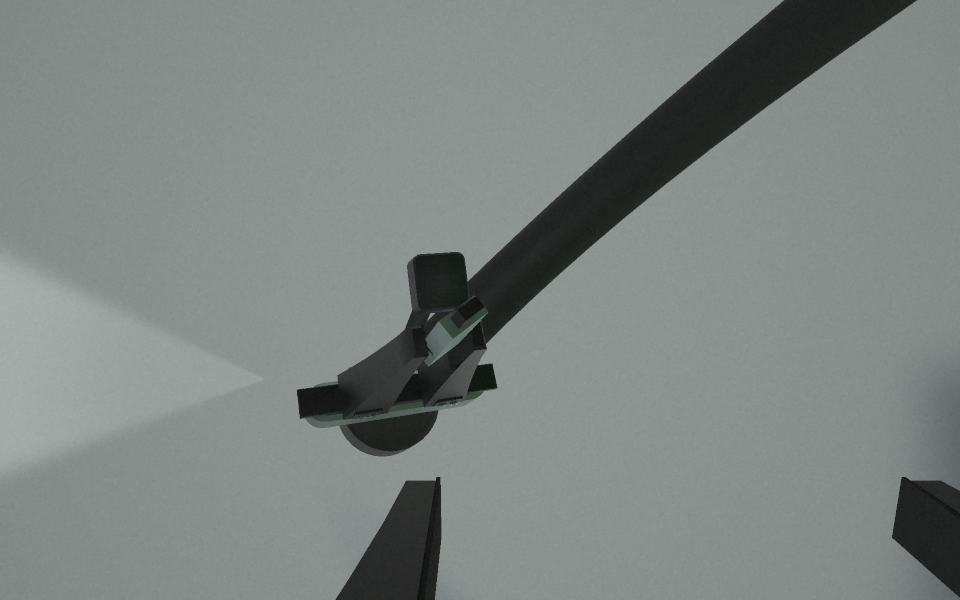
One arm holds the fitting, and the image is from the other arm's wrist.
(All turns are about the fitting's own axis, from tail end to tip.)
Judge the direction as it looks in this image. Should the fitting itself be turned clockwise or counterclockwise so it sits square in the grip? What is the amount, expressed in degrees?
clockwise, 29°

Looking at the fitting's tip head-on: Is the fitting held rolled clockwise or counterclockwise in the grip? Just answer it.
counterclockwise

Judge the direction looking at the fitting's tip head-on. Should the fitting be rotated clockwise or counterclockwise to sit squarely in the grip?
clockwise

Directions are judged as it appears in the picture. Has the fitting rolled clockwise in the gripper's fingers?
no
